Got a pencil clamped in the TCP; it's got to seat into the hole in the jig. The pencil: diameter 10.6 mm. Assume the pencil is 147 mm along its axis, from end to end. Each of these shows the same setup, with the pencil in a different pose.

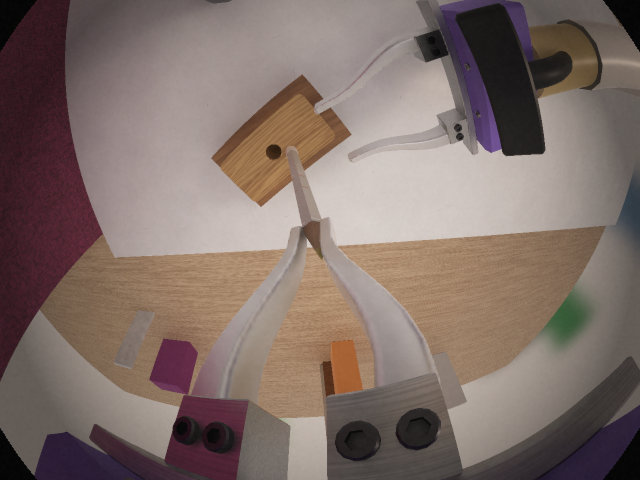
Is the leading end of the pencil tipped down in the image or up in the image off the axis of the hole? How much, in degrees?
up, 5 degrees
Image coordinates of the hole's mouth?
(273, 152)
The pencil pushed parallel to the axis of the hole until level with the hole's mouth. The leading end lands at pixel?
(291, 150)
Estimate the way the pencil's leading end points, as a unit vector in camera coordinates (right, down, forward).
[-0.19, -0.60, 0.77]

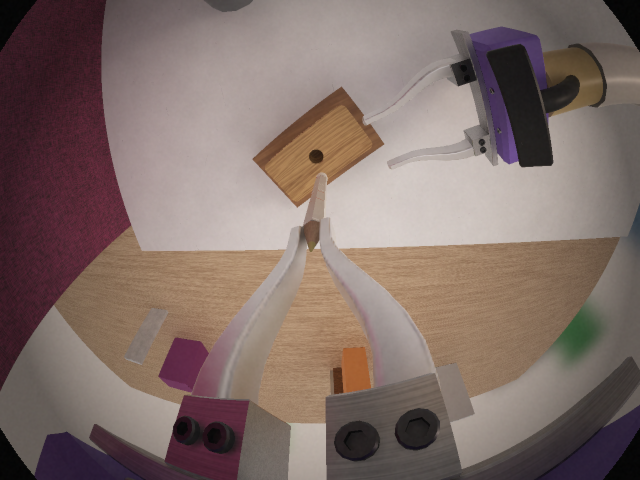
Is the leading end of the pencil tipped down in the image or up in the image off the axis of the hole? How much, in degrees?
down, 6 degrees
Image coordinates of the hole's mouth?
(316, 156)
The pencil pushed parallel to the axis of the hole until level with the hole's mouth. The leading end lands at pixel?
(321, 172)
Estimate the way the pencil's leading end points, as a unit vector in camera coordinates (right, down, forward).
[0.04, -0.44, 0.90]

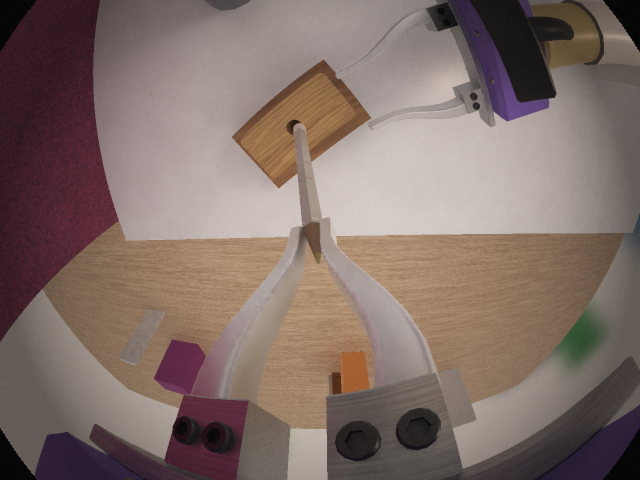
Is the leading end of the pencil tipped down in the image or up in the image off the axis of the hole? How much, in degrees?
up, 17 degrees
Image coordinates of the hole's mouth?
(294, 127)
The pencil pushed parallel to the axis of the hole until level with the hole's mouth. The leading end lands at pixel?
(300, 127)
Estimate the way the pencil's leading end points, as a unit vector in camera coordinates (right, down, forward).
[-0.12, -0.73, 0.67]

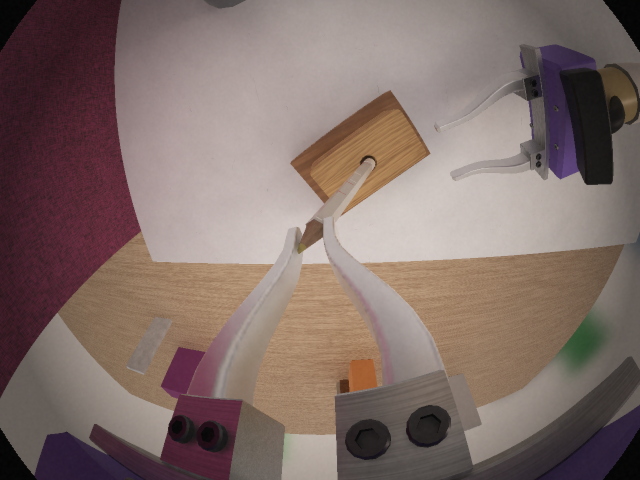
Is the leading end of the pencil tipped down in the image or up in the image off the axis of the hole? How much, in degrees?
up, 4 degrees
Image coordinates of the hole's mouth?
(368, 163)
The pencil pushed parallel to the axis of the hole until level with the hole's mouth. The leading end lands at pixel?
(369, 163)
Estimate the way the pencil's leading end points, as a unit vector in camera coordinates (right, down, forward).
[0.37, -0.51, 0.78]

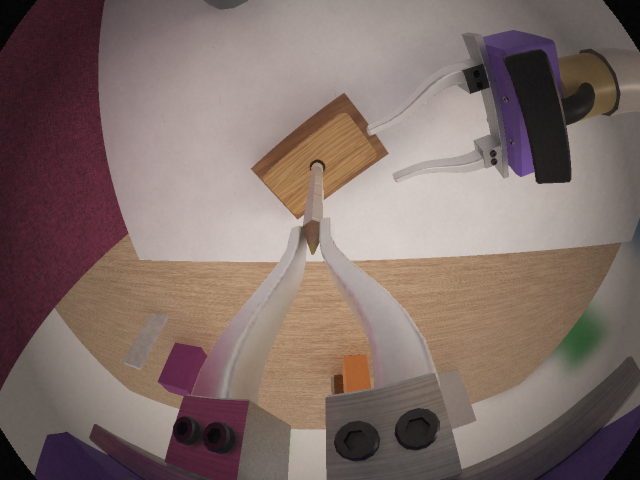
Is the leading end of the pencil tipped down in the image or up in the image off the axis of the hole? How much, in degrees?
0 degrees
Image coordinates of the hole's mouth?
(317, 167)
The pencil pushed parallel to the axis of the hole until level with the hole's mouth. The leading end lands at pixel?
(317, 167)
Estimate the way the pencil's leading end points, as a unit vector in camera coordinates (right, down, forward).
[0.00, -0.50, 0.87]

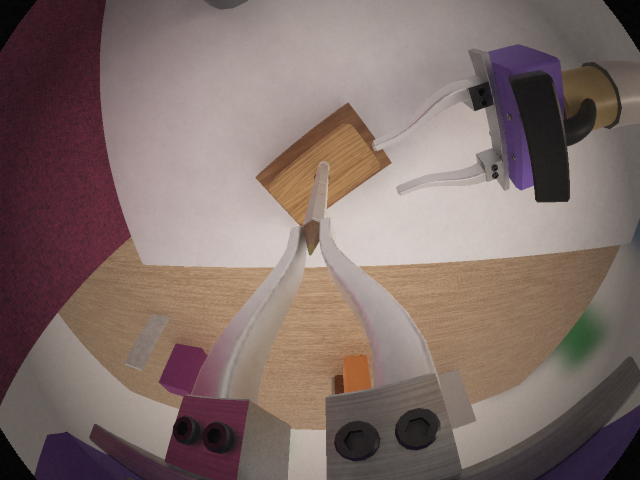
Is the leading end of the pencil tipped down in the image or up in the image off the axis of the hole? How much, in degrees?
up, 1 degree
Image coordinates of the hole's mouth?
(321, 177)
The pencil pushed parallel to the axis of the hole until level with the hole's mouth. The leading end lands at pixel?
(323, 165)
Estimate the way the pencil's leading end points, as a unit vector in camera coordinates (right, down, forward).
[0.05, -0.51, 0.86]

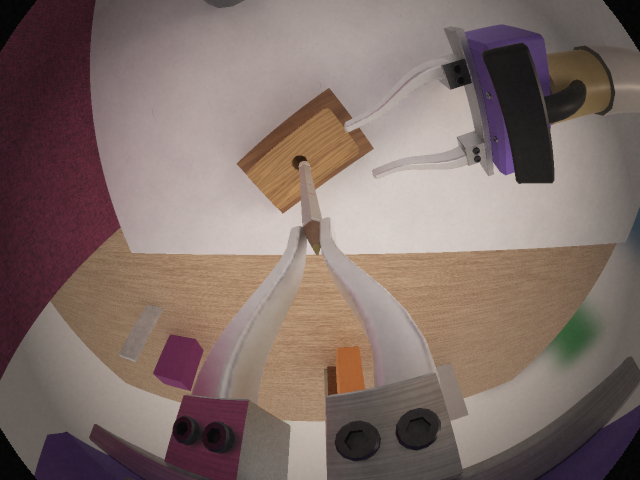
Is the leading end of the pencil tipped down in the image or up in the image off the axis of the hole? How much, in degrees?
down, 1 degree
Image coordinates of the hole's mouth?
(299, 162)
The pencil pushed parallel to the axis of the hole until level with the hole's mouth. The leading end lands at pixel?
(304, 164)
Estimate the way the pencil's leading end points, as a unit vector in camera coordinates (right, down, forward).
[-0.09, -0.51, 0.85]

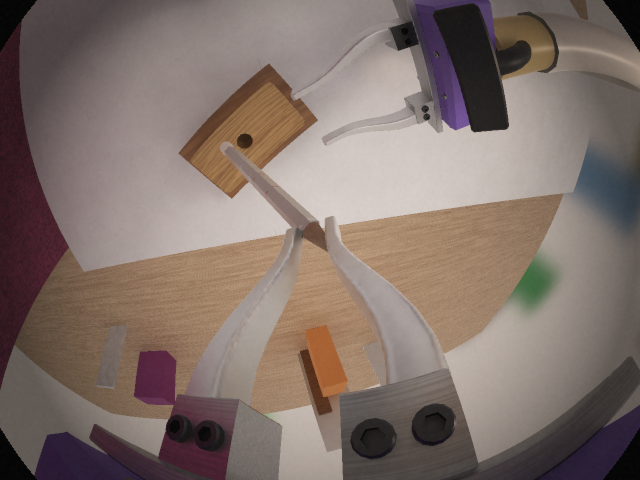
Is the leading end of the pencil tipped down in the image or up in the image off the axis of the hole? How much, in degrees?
up, 8 degrees
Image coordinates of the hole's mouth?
(244, 141)
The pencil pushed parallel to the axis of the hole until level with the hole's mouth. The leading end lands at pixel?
(227, 142)
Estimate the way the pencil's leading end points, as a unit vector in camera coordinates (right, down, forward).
[-0.59, -0.58, 0.56]
